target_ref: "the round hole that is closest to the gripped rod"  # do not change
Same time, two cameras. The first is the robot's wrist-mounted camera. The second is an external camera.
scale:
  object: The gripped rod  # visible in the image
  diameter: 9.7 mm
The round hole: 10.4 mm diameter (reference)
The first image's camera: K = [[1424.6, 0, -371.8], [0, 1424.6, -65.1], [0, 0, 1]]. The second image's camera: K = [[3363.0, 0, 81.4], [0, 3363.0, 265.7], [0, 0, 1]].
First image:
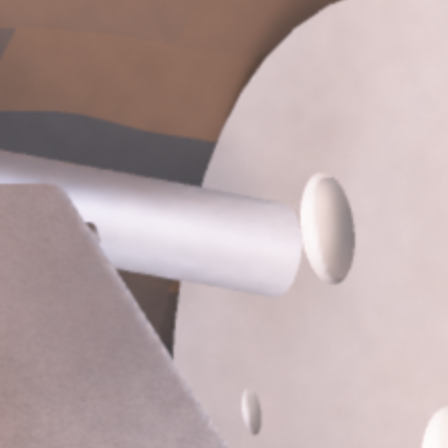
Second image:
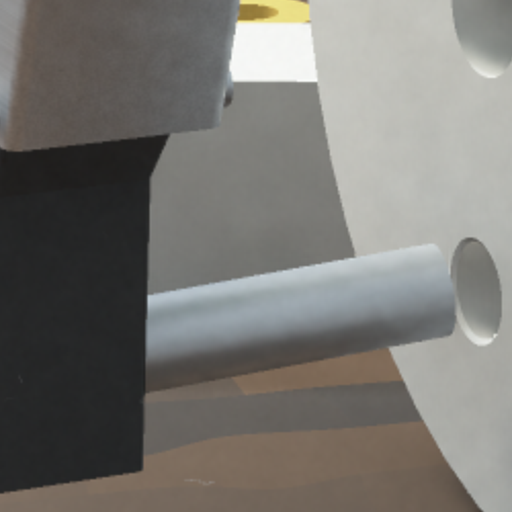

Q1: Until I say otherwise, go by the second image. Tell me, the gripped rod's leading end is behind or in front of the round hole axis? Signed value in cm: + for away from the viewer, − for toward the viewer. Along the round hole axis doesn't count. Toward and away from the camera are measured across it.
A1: -0.2

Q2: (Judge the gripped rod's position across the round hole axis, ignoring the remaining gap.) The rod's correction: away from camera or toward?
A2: Away from the camera.

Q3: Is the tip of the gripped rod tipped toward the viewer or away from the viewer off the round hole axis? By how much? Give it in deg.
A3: 10.2° toward

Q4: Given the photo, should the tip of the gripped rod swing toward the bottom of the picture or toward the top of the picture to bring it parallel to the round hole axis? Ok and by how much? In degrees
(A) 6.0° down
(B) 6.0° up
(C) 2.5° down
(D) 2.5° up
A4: C

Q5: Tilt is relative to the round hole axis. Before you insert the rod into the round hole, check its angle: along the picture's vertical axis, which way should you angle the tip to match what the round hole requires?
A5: Down
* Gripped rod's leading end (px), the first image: (277, 249)
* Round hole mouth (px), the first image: (326, 228)
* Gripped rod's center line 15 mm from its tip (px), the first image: (134, 223)
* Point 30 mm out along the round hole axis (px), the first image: (35, 228)
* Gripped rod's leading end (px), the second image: (439, 290)
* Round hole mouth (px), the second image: (475, 291)
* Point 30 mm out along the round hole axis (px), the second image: (212, 328)
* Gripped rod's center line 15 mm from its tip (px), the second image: (300, 315)
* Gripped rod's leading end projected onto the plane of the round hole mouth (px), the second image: (484, 283)
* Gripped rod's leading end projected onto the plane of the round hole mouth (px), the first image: (327, 249)

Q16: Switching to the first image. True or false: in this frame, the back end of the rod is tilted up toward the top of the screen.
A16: True
